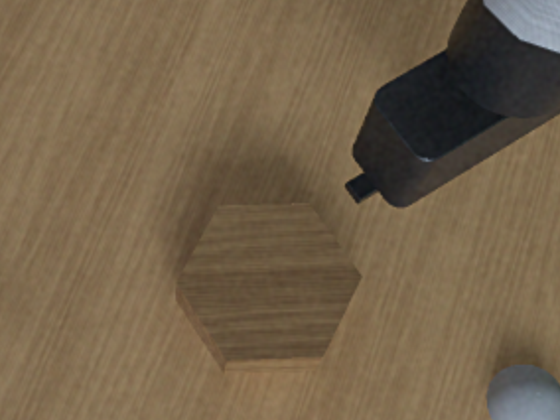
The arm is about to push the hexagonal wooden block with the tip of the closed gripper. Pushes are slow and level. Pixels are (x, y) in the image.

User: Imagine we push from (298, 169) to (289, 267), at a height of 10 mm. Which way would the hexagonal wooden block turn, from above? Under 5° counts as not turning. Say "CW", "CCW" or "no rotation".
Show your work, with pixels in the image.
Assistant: In the image, it goes mostly down.
The center of mass is at (266, 288).
The push's line passes right of the center of mass.
Pushing down, right of the center of mass, turns it clockwise.
Answer: CW
